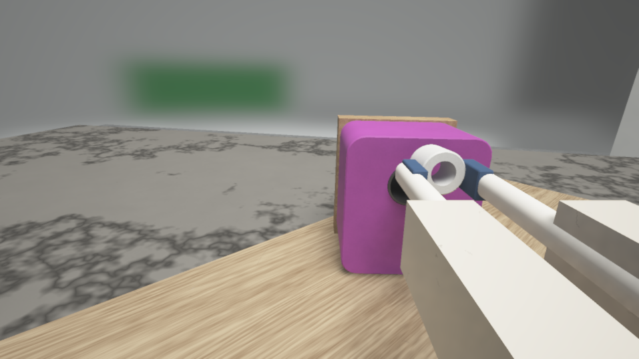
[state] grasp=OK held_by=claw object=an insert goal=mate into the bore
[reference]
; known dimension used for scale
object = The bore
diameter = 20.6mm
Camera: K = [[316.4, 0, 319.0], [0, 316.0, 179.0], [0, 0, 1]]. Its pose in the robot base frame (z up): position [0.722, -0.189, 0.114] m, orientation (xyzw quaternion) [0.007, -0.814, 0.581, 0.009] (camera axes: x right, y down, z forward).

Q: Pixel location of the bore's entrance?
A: (409, 185)

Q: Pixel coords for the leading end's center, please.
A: (429, 165)

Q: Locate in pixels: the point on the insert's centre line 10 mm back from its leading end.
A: (437, 170)

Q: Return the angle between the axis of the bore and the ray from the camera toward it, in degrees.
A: 25

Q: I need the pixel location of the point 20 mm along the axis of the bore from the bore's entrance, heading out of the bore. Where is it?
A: (421, 200)

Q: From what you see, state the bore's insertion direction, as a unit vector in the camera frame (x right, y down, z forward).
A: [0.00, -0.33, 0.95]

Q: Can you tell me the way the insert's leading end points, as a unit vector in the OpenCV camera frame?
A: [-0.05, -0.27, 0.96]

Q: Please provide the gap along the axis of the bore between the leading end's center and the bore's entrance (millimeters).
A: 8

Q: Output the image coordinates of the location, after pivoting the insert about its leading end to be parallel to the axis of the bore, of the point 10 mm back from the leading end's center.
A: (436, 171)

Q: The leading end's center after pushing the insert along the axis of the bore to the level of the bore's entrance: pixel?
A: (423, 160)

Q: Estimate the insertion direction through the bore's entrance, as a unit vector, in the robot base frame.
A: [0.00, -1.00, 0.00]

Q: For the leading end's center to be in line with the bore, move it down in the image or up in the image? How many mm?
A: 14 mm down

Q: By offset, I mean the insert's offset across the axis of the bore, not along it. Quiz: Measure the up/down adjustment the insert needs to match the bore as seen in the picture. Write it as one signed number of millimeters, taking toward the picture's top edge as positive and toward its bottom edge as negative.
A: -14 mm

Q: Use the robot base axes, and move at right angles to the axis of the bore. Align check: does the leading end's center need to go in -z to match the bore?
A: Yes

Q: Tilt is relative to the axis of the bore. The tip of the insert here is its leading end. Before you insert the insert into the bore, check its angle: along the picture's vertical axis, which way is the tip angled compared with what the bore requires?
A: Down

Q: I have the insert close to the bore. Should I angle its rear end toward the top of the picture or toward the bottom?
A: Bottom

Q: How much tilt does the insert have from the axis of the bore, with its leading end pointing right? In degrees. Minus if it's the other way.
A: -3

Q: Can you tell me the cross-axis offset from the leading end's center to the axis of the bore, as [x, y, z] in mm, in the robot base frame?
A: [5.5, 0.0, -13.9]

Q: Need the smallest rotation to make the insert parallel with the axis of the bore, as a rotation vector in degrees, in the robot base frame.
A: [-4, 0, -3]

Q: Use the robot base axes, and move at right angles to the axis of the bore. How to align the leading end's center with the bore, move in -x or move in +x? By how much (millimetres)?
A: 6 mm +x

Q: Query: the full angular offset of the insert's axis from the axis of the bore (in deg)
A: 5
